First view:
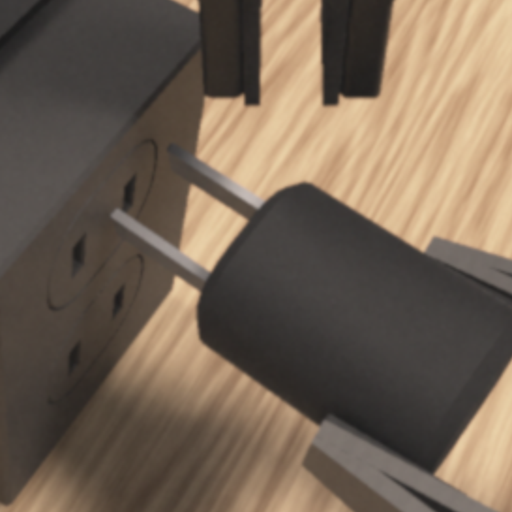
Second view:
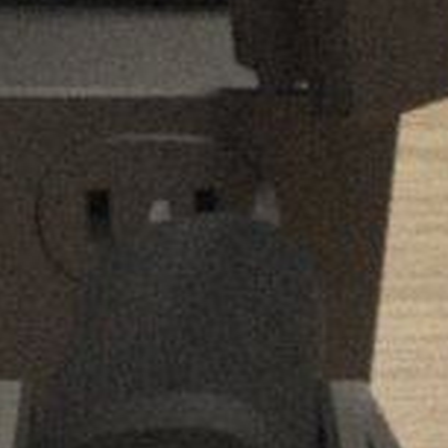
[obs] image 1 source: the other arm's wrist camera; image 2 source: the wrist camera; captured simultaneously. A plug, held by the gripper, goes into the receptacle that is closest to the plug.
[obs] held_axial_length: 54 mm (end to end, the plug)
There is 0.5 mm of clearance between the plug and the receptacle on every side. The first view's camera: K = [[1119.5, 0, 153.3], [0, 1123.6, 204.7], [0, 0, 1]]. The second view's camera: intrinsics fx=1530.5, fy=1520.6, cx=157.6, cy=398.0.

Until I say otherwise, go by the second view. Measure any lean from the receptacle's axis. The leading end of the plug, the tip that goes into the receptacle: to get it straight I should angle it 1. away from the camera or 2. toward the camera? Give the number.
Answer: 2
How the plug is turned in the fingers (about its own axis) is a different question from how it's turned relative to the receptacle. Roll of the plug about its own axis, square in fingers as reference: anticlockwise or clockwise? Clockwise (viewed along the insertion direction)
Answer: anticlockwise
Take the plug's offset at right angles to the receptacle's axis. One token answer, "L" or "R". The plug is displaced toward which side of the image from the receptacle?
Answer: R
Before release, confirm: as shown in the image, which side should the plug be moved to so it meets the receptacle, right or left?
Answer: Left
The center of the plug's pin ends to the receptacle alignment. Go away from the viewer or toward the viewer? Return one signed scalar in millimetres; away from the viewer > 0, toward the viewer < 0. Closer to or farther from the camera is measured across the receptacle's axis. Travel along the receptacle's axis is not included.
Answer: 1.1
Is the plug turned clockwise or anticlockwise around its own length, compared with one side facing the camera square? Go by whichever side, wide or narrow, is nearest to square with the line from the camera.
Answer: anticlockwise
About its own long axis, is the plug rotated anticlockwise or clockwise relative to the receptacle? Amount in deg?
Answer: anticlockwise, 15°
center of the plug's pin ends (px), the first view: (143, 187)
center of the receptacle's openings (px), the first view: (104, 225)
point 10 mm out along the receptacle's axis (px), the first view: (164, 259)
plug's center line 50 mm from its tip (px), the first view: (447, 389)
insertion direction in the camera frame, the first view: [-0.84, -0.47, 0.26]
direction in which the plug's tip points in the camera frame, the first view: [-0.78, -0.52, 0.36]
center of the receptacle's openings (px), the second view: (151, 217)
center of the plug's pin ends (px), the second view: (218, 213)
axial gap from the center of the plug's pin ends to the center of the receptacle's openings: 1.4 mm
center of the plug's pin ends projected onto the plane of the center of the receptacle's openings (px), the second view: (217, 207)
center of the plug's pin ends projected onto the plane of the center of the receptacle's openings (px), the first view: (135, 183)
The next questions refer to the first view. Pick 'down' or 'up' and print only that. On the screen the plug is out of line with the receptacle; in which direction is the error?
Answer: up
